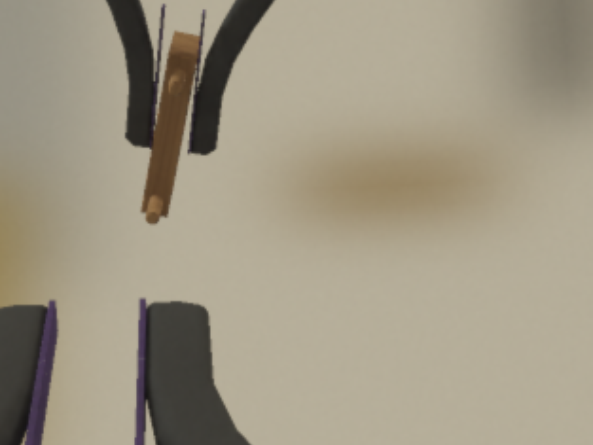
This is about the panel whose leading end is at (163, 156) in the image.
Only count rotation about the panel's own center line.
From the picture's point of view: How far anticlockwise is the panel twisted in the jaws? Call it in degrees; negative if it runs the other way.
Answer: -5
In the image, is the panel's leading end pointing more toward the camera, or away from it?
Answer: Toward
